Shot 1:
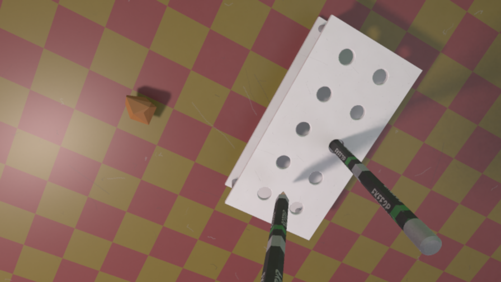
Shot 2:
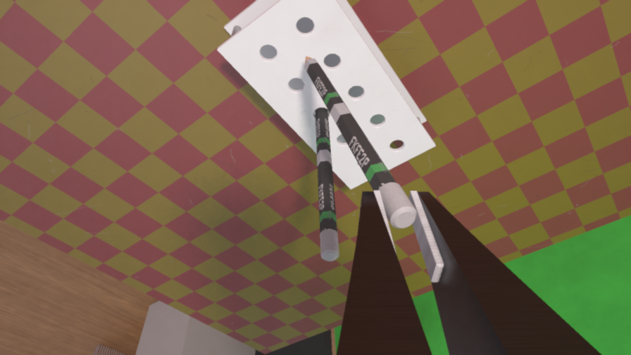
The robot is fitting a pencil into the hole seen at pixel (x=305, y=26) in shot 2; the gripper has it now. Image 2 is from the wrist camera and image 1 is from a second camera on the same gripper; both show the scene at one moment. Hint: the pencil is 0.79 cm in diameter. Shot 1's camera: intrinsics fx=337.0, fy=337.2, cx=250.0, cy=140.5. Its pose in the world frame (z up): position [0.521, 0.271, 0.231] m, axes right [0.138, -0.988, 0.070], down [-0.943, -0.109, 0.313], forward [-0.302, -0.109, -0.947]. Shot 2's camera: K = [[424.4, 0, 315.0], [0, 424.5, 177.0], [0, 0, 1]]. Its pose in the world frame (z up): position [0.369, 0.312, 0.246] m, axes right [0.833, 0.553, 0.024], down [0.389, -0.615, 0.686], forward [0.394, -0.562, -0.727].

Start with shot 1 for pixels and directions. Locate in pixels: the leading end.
(283, 191)

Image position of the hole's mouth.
(264, 193)

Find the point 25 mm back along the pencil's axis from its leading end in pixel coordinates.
(281, 207)

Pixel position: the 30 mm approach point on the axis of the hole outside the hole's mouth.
(270, 217)

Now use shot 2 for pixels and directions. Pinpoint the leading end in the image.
(306, 56)

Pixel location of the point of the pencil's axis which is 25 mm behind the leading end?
(316, 73)

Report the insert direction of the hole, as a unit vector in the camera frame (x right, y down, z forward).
[-0.02, -0.69, 0.73]

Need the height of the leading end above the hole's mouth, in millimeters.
8.8

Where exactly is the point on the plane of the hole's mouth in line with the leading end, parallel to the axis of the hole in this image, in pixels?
(305, 48)

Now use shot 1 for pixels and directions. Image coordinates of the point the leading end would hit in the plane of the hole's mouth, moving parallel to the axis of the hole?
(281, 185)

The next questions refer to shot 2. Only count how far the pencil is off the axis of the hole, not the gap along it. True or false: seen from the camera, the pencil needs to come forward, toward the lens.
True

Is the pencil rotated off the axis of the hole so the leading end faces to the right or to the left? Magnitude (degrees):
11 degrees left

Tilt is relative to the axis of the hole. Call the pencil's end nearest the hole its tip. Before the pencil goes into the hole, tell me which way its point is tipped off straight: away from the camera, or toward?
Away

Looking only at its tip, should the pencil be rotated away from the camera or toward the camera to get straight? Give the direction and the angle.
Toward the camera, 8°

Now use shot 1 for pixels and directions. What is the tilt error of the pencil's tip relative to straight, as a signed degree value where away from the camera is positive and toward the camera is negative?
+10°

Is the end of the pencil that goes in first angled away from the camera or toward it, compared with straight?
away

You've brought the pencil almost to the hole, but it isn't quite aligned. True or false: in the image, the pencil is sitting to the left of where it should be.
False

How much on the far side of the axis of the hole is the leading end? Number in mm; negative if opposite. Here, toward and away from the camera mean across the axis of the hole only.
-2.2
